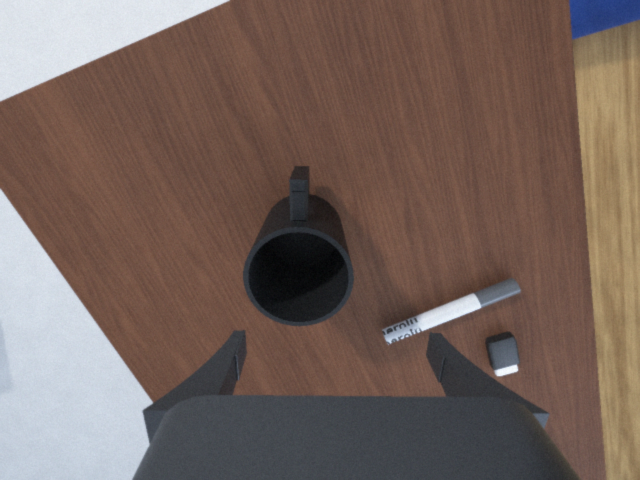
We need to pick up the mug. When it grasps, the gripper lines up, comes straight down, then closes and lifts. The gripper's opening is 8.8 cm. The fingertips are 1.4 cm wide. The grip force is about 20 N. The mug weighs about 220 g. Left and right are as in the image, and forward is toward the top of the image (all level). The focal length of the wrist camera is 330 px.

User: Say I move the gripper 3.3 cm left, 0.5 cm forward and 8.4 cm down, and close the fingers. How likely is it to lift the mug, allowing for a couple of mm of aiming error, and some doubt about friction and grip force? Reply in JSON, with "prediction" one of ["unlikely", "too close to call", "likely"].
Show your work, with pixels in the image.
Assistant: Open fingertips: (222, 260) and (345, 262)
Their height above the table: 8.1 cm
Way in: a finger hits the mug at (348, 263).
Answer: {"prediction": "unlikely"}

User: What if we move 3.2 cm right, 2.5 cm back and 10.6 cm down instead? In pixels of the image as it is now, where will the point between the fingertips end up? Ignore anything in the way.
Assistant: (368, 283)

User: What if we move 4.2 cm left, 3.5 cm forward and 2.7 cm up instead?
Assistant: (229, 313)

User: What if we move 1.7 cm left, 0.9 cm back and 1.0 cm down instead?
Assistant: (302, 344)

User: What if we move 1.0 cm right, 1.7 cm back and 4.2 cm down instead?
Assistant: (348, 322)
